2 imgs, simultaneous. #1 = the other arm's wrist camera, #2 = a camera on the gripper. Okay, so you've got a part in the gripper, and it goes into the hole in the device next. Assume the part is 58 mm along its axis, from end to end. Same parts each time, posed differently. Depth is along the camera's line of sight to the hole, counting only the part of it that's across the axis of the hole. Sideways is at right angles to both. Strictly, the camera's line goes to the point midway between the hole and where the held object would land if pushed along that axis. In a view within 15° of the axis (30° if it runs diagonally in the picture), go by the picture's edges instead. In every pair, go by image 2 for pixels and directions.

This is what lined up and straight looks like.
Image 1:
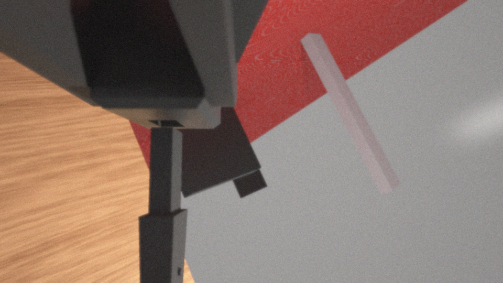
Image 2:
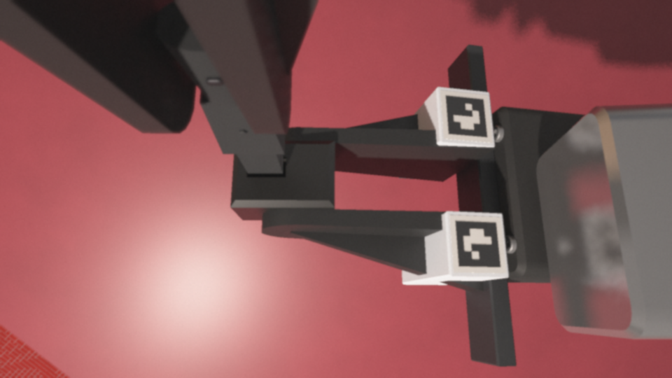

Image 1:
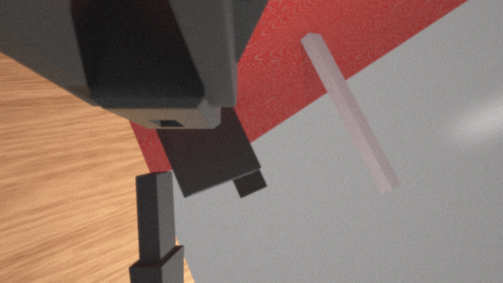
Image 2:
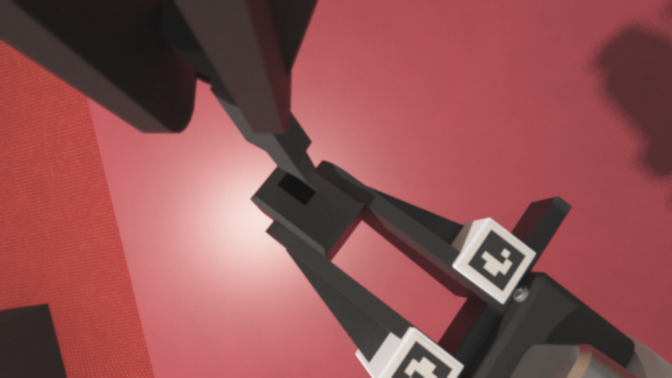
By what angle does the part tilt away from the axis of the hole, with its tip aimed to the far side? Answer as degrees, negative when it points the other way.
-3
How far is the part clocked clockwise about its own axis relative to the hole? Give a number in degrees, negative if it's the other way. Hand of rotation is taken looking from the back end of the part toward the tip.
-6
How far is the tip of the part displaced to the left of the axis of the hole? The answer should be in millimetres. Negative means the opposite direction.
-2
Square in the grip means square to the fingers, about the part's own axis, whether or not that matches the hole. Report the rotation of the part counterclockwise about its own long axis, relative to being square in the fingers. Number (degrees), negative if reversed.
-31
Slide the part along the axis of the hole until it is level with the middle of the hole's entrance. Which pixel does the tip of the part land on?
[302, 179]
